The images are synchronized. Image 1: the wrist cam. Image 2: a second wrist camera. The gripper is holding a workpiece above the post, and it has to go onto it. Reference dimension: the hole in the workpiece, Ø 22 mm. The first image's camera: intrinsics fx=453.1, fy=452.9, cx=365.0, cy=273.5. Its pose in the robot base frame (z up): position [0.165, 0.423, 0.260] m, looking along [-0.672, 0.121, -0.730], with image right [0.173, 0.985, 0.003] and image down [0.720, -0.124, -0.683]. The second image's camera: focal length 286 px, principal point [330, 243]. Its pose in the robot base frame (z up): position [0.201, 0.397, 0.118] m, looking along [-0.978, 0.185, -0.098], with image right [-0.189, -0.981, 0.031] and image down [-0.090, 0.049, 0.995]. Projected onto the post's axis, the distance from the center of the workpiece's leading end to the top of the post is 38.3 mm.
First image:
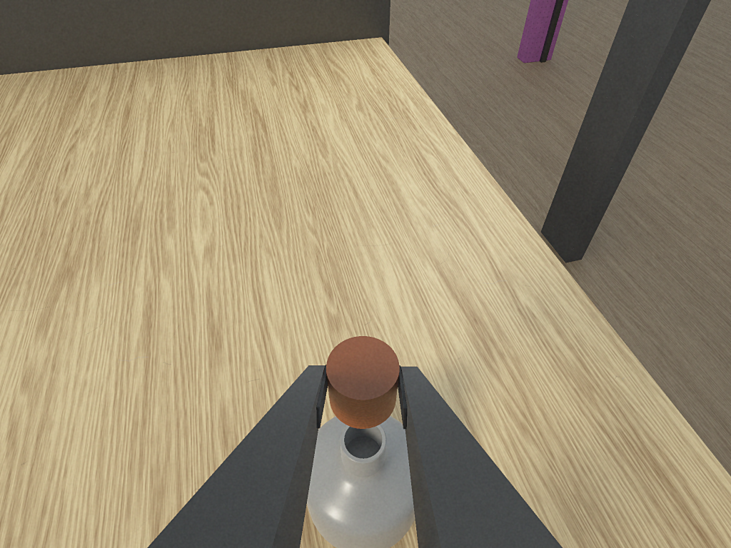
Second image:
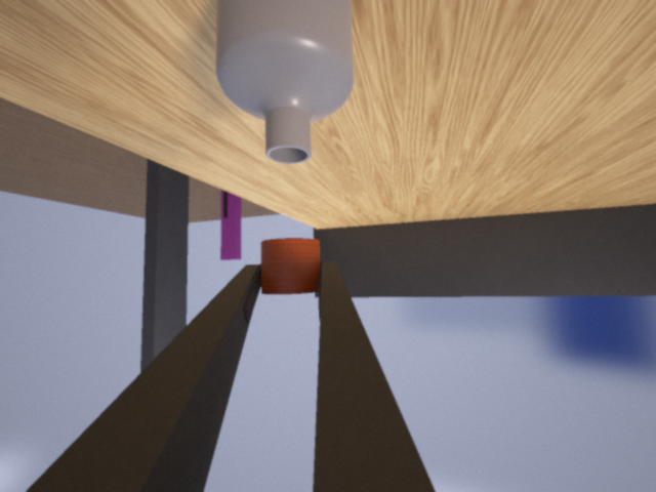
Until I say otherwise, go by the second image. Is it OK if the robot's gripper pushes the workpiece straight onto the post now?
Yes. It's lined up and straight, so guide it straight on.
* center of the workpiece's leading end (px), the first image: [362, 397]
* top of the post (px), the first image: [363, 439]
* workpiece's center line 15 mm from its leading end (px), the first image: [362, 376]
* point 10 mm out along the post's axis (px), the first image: [363, 429]
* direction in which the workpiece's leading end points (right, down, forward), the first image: [0.00, 0.68, 0.73]
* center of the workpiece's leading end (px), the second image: [290, 241]
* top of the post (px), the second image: [288, 155]
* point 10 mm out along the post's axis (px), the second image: [289, 177]
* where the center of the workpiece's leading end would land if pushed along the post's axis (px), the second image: [289, 155]
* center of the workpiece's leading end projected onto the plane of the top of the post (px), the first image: [362, 439]
